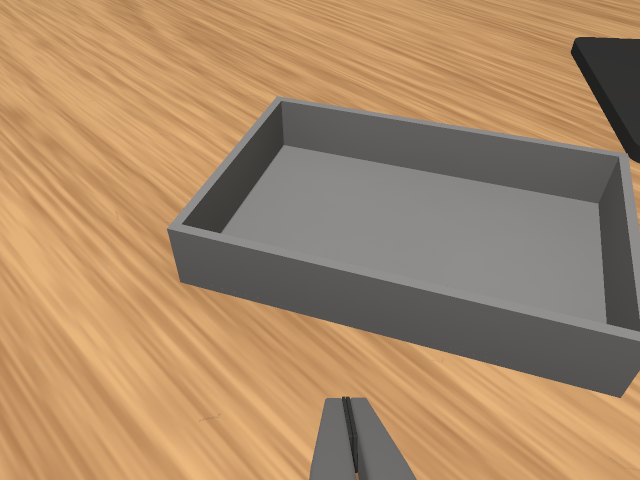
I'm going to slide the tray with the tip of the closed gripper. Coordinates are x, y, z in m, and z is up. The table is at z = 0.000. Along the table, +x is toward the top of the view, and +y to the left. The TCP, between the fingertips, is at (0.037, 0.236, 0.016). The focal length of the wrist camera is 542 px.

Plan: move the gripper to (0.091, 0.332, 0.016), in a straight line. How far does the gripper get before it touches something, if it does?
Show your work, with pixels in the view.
Path of the gripper's tip: (345, 411) to (87, 281)
Height above the table: 0.016 m to 0.016 m
Nothing is in the way.
Answer: All the way

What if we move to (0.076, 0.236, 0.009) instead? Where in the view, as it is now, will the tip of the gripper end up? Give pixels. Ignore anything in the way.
(341, 326)

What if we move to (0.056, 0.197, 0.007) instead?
(456, 375)

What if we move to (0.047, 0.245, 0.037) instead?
(316, 343)

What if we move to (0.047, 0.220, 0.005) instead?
(393, 403)

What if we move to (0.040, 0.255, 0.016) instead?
(282, 404)
